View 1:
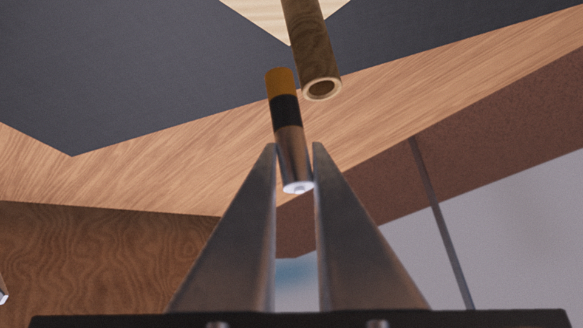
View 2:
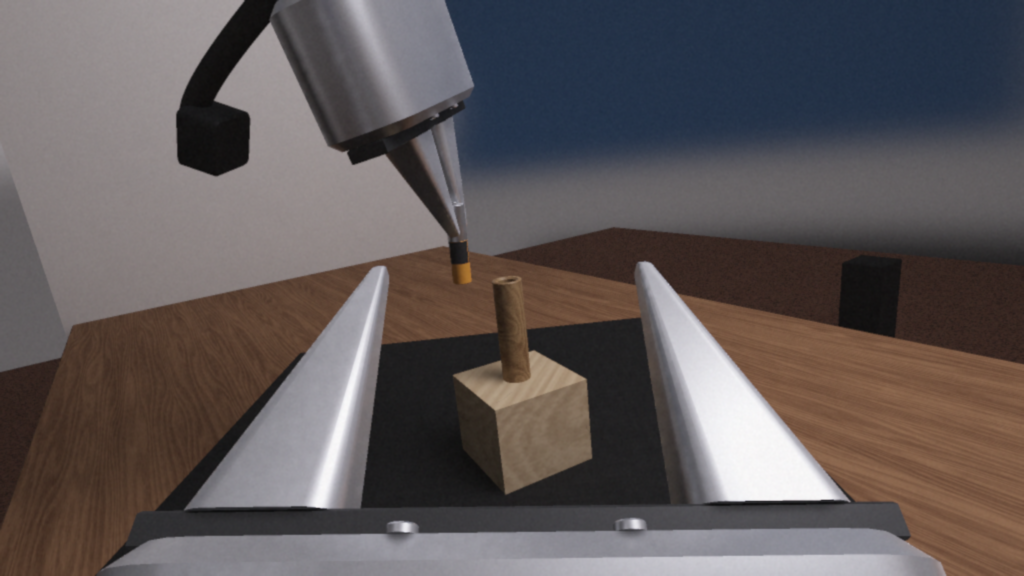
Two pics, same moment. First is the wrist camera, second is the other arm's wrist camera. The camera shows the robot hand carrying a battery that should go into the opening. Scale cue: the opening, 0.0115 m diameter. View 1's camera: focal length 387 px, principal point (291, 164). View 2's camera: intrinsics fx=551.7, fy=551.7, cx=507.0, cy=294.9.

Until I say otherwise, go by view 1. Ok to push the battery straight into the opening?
No. Move the battery 15.3 mm to the right and 23.8 mm away from the viewer. Then slide it straight in.
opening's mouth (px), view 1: (322, 90)
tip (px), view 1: (278, 74)
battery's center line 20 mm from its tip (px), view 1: (287, 122)
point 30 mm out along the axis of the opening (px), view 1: (338, 153)
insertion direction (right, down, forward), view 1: [-0.18, -0.90, 0.40]
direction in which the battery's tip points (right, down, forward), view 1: [-0.16, -0.91, 0.37]
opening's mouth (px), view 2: (506, 279)
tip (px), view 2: (462, 282)
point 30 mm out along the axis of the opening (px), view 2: (501, 229)
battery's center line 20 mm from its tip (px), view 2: (458, 247)
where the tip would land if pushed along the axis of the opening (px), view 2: (463, 289)
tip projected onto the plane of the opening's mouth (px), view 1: (276, 64)
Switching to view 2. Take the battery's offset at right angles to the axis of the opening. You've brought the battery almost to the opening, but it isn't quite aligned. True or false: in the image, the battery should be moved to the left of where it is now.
False
